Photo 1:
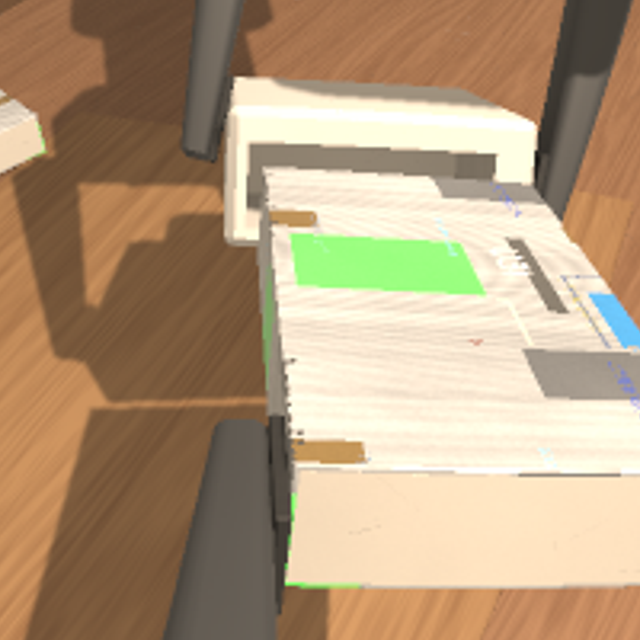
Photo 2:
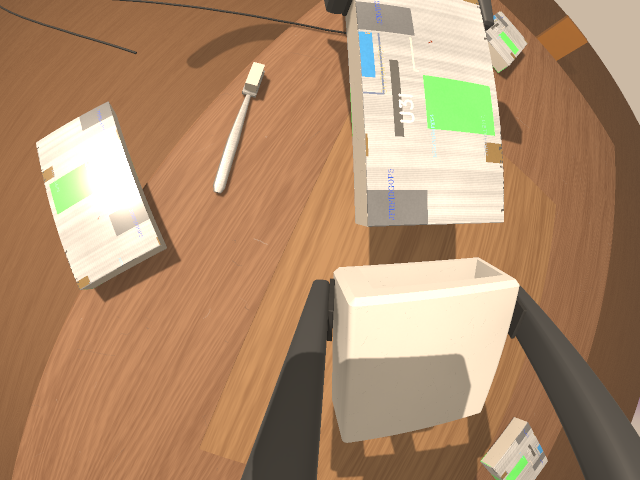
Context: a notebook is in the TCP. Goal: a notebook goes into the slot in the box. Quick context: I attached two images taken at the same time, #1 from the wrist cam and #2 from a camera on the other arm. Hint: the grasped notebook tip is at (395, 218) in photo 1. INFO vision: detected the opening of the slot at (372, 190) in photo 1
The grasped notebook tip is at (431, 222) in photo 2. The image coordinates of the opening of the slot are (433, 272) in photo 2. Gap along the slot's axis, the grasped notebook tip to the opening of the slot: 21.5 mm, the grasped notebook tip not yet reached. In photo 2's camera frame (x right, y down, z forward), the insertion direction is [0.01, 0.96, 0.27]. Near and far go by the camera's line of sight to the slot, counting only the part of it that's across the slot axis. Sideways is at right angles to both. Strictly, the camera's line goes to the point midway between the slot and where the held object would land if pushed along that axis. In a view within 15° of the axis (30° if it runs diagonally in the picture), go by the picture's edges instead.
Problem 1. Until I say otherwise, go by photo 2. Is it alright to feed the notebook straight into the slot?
Not yet. Tilt the notebook's tail end 5° right and 8° closer to the camera, pivoting on its leading end. Move the notebook 3 mm right. Then push it straight in.

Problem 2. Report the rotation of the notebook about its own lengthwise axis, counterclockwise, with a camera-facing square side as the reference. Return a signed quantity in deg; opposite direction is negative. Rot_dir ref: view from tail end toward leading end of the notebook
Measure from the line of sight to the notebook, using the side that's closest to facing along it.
27
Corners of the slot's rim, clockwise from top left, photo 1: (248, 141), (497, 154), (488, 238), (245, 228)
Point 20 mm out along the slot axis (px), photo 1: (384, 208)
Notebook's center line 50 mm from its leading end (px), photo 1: (436, 323)
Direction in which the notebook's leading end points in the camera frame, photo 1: [0.06, -0.44, 0.89]
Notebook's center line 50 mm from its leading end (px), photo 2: (426, 104)
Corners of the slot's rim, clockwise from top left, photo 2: (358, 268), (477, 259), (503, 274), (373, 288)
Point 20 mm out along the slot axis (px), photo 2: (438, 226)
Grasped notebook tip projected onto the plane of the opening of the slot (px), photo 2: (427, 271)
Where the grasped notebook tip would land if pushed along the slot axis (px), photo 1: (380, 198)
